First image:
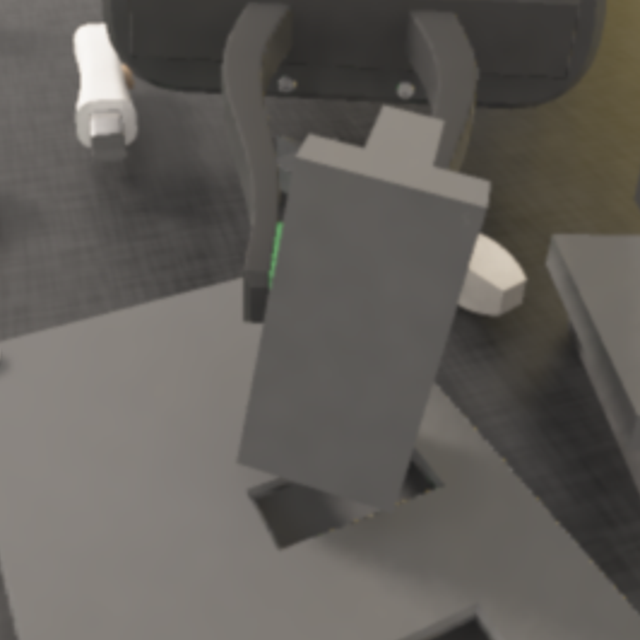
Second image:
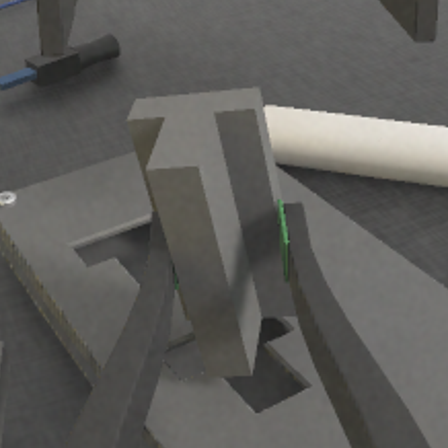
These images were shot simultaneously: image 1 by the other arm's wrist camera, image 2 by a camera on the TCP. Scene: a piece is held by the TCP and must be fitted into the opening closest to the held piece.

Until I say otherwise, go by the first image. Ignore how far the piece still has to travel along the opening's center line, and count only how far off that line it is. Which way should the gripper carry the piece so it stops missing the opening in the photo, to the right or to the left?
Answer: It should carry it to the left.
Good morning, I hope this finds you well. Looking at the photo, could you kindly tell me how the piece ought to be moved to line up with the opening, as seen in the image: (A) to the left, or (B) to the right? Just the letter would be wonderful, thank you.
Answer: A
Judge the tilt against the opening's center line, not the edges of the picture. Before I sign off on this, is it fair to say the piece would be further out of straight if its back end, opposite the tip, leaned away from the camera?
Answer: Yes
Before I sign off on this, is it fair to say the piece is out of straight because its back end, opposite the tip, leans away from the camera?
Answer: Yes
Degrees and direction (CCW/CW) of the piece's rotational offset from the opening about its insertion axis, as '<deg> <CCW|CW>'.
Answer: 40 CW
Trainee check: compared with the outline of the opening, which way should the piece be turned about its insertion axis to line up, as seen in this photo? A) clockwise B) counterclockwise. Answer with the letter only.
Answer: B
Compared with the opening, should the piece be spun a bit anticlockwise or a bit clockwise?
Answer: anticlockwise
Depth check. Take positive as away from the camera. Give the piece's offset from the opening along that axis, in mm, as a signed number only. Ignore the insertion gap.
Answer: -2.2
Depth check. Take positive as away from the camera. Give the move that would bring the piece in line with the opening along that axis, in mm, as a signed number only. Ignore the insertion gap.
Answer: +2.2
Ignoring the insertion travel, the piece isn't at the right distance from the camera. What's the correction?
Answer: Move it farther from the camera.
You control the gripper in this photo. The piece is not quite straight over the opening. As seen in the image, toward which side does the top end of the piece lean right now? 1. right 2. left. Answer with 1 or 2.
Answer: 1
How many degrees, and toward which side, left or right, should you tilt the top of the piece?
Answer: 8 degrees, left
